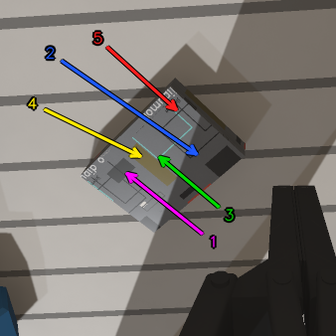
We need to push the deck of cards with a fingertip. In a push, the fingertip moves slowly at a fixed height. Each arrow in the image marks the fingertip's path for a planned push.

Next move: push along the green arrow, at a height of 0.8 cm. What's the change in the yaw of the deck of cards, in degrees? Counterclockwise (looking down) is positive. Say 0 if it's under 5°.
0
